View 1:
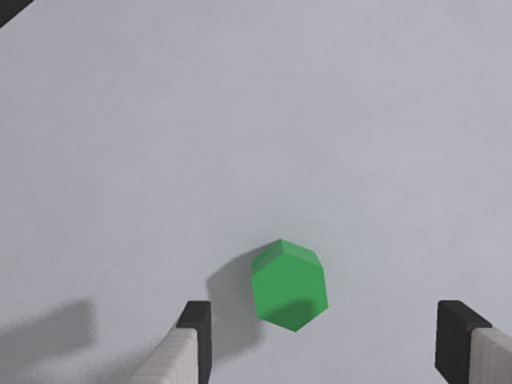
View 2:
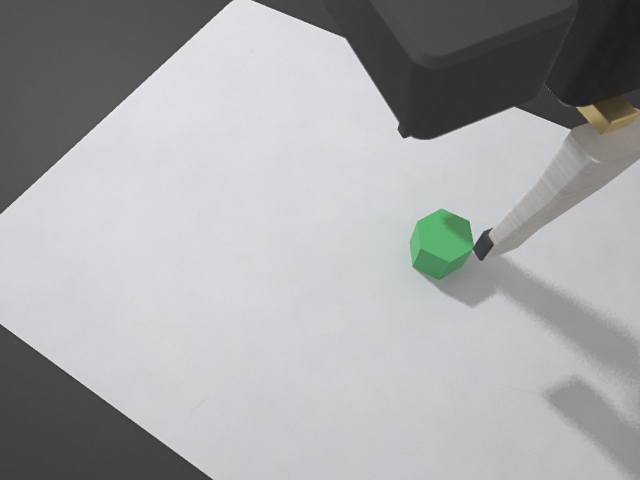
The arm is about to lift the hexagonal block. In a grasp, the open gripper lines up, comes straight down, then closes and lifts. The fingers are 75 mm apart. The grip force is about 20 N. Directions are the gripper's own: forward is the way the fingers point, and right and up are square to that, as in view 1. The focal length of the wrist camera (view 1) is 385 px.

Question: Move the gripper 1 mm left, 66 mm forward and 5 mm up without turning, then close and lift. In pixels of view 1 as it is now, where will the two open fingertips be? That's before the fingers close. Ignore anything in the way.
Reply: (225, 262) and (373, 262)

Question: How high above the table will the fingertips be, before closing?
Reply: 10 mm

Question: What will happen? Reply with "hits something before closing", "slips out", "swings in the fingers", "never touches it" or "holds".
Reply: holds

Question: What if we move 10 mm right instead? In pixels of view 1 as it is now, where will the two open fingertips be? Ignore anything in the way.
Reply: (242, 334) and (465, 334)

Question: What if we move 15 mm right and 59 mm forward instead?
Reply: (256, 277) and (410, 277)
